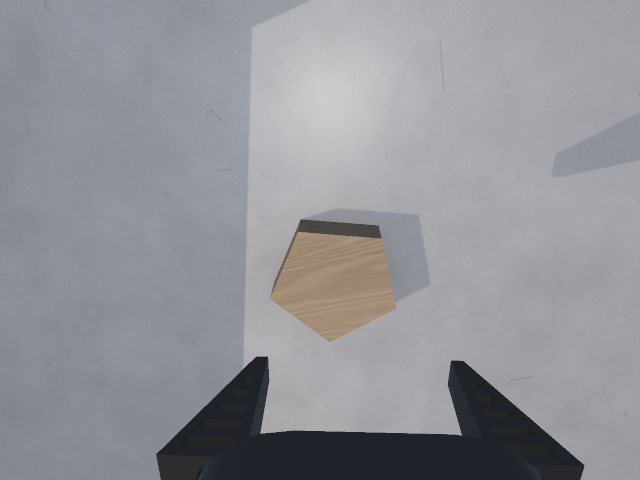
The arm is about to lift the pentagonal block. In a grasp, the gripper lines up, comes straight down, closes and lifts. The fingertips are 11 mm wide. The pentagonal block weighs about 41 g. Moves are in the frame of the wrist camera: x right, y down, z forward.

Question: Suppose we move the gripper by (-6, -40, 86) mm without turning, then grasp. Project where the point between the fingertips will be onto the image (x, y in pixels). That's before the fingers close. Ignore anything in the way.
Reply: (335, 254)

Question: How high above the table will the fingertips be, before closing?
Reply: 22 mm

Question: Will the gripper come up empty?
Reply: Yes.

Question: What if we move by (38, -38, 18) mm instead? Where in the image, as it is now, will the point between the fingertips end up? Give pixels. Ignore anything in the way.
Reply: (450, 263)

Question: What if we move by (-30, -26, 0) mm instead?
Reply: (275, 299)
